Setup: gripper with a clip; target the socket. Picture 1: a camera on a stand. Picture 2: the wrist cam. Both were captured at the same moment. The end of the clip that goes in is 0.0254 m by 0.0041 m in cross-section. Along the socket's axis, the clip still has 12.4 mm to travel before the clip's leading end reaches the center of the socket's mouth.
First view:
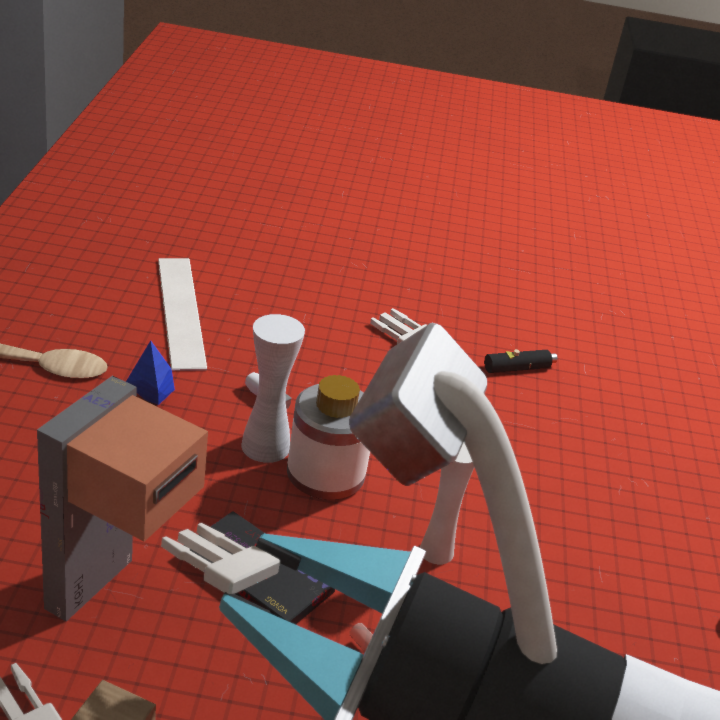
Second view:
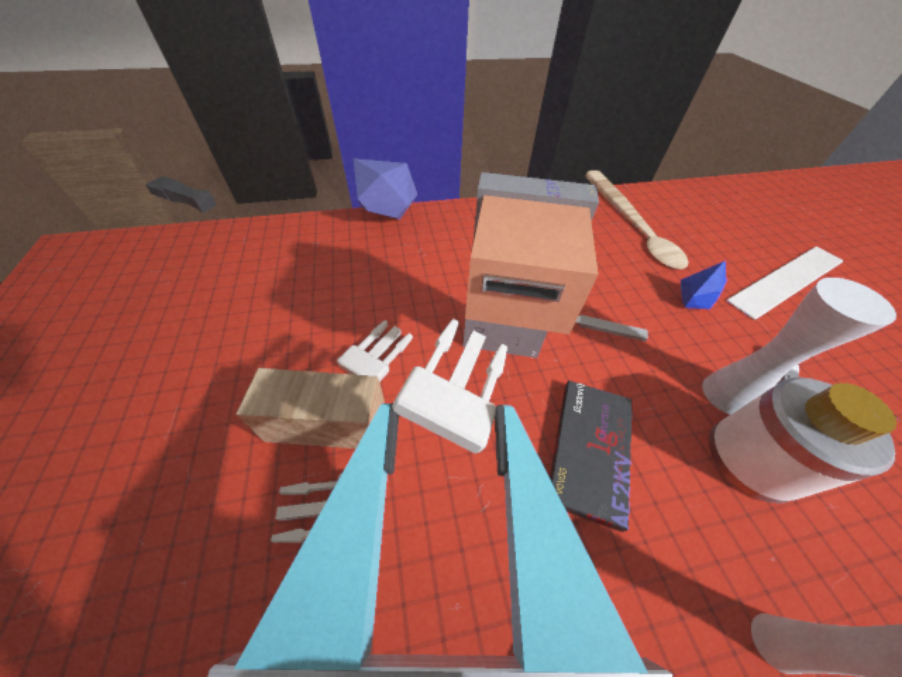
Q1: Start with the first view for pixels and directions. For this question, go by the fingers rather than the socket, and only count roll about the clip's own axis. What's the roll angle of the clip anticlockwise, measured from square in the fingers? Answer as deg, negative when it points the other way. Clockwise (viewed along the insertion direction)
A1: -18
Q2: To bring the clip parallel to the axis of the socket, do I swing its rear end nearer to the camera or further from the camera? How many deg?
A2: further, 13°
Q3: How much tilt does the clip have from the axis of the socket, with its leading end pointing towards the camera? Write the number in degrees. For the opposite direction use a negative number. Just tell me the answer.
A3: -13
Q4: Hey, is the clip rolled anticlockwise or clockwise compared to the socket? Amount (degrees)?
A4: clockwise, 15°
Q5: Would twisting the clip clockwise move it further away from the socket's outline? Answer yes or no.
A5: Yes
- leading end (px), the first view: [181, 534]
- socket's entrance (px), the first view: [177, 479]
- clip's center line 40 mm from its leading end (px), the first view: [251, 575]
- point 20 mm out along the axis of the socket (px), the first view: [216, 499]
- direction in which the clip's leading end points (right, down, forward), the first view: [-0.78, -0.32, 0.54]
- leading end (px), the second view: [478, 336]
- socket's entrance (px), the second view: [521, 290]
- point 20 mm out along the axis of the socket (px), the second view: [518, 332]
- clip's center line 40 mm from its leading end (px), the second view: [440, 421]
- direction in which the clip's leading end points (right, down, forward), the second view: [0.34, -0.63, 0.70]
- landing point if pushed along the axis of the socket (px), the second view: [481, 312]
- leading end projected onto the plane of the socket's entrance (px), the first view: [157, 522]
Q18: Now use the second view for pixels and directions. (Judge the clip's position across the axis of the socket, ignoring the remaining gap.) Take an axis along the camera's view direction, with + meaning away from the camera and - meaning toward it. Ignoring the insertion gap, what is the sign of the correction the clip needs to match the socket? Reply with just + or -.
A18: -
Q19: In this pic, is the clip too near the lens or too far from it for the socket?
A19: Too far
